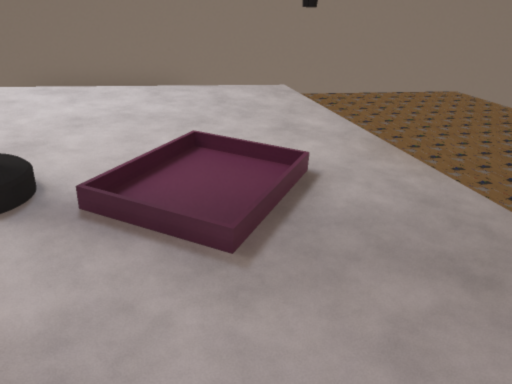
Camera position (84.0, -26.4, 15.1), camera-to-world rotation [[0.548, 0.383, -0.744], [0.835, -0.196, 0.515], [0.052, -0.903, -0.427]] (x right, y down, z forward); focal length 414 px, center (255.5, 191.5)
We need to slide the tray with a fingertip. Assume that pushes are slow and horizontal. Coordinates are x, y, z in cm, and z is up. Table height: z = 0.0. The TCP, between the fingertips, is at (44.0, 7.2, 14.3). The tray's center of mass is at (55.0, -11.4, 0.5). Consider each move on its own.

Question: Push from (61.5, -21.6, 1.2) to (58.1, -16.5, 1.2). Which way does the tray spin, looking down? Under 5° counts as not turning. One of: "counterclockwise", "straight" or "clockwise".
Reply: straight

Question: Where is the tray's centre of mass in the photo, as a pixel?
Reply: (208, 181)

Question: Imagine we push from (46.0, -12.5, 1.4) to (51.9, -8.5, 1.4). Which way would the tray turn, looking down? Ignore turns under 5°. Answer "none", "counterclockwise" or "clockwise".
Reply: clockwise

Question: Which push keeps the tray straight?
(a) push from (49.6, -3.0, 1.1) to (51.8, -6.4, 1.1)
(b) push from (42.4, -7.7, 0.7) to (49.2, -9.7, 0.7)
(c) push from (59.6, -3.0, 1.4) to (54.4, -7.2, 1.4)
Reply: (a)

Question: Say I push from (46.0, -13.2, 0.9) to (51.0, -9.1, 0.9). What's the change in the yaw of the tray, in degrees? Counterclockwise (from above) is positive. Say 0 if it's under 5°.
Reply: -19

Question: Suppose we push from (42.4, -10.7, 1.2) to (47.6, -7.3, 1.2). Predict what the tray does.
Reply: It slides, and turns clockwise by about 15° (seen from above).
